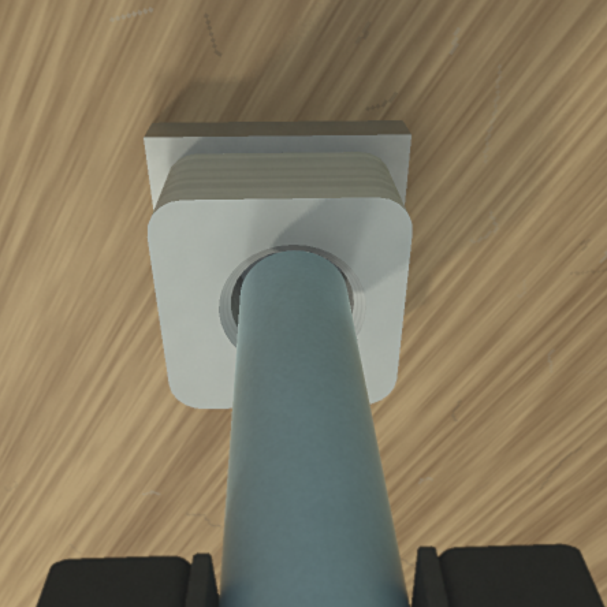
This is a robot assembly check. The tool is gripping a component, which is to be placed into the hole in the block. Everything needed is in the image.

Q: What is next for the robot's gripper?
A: Shift the component 5.4 mm away from the camera. Then slide it straight in.
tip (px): (293, 298)
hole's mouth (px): (292, 311)
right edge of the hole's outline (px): (355, 307)
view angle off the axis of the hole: 32°
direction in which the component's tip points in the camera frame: [-0.04, -0.56, 0.83]
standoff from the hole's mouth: 4.4 mm
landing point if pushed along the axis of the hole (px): (293, 285)
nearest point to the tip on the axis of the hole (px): (293, 324)
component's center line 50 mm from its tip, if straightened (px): (308, 548)
